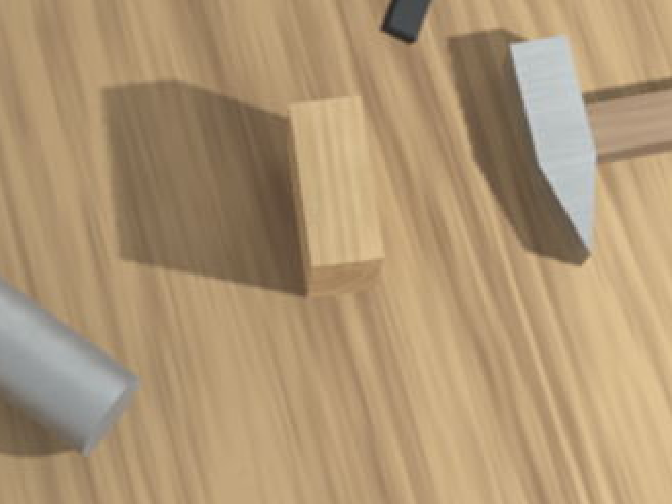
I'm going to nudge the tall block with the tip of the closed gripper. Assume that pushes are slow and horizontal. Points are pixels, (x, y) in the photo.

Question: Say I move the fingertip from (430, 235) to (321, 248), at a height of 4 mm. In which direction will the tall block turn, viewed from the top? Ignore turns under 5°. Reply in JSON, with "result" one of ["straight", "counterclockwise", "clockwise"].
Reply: {"result": "clockwise"}
